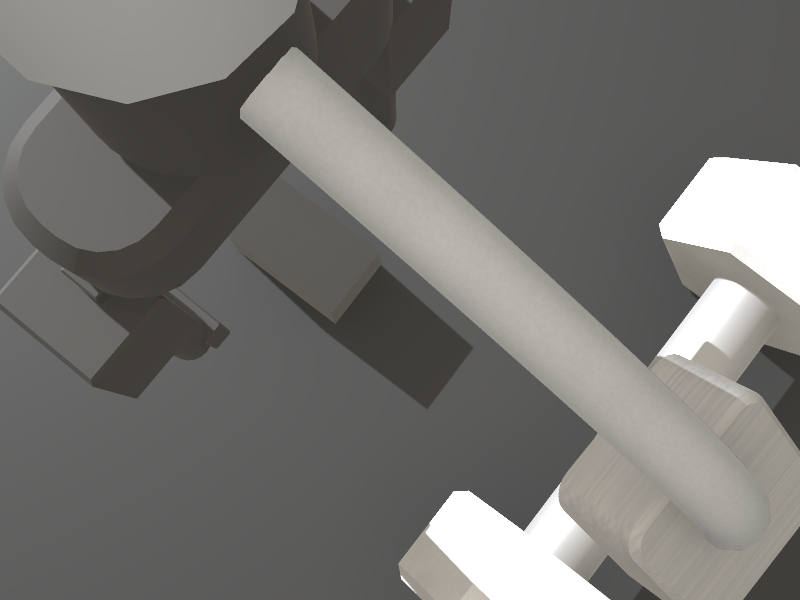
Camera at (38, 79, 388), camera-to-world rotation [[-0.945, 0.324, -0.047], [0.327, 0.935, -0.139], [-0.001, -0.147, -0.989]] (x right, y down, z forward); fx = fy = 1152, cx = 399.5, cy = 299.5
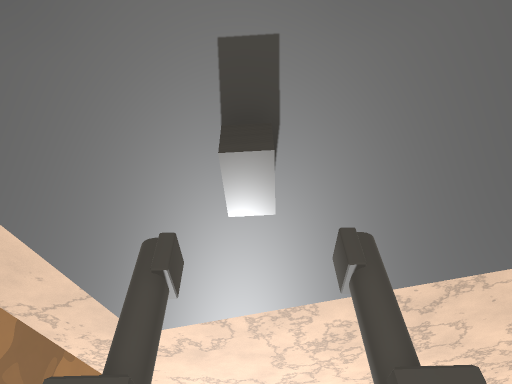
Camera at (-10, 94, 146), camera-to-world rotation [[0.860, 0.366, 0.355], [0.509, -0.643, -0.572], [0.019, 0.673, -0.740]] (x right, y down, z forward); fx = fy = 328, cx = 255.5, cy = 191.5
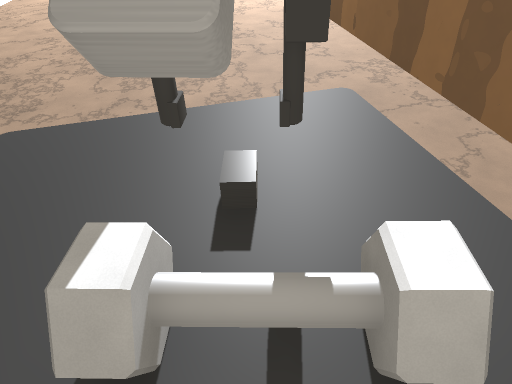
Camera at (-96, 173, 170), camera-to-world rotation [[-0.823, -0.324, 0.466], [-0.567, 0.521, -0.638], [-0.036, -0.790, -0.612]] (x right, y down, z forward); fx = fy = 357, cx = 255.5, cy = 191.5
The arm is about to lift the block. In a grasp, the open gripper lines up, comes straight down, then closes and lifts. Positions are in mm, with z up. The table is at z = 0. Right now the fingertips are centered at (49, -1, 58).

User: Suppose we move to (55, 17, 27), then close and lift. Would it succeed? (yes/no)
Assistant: no

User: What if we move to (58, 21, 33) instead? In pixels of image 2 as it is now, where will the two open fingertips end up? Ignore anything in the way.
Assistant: (225, 183) and (369, 179)

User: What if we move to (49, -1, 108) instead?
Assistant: (156, 372) and (366, 366)

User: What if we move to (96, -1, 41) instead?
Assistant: (272, 249) and (400, 245)

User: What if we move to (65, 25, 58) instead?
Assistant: (243, 225) and (409, 220)
